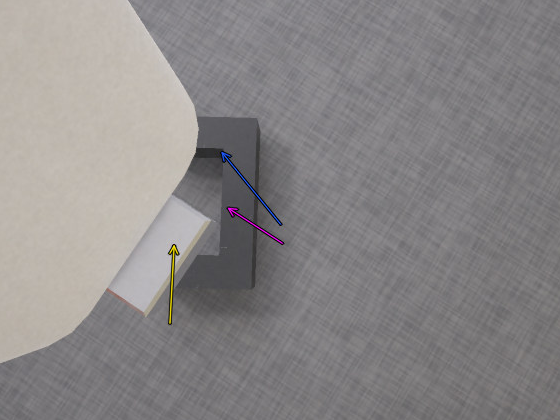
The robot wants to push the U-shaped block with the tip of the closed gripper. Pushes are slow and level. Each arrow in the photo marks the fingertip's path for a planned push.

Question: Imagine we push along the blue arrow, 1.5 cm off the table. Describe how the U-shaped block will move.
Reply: It slides, and turns counterclockwise by about 20° (seen from above).
